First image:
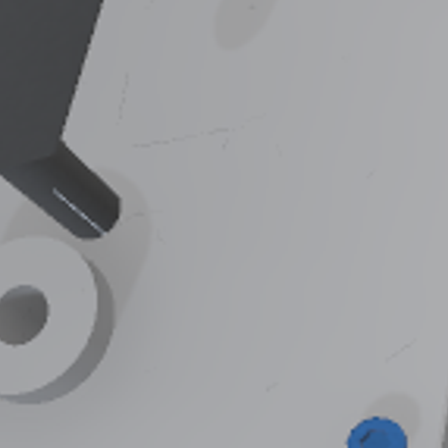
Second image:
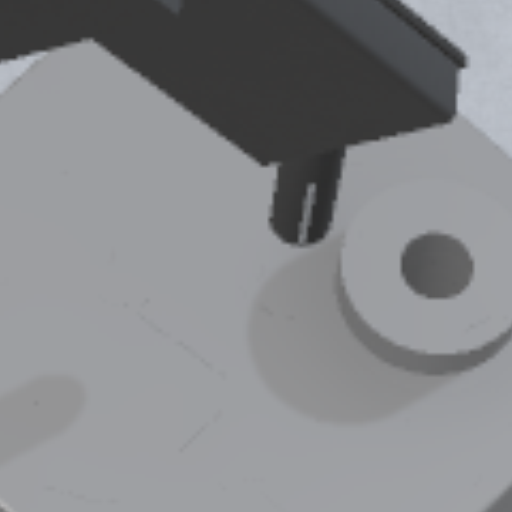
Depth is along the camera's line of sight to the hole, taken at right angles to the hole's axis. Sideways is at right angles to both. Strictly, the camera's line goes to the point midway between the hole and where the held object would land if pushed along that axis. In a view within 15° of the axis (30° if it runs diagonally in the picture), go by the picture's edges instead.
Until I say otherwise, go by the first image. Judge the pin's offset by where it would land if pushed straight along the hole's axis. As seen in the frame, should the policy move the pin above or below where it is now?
Below

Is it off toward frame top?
Yes

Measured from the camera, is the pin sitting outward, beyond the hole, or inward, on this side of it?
Inward

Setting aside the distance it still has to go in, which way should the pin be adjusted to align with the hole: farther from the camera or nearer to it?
Farther

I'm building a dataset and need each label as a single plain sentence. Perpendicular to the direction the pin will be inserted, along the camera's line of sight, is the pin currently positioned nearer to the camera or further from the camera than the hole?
It is positioned nearer to the camera.
